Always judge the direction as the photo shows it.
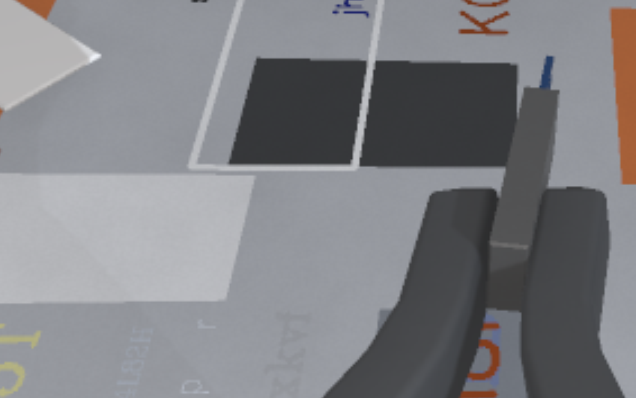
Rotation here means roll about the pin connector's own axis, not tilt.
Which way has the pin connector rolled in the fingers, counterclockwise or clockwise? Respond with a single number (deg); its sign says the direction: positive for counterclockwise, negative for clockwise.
-9
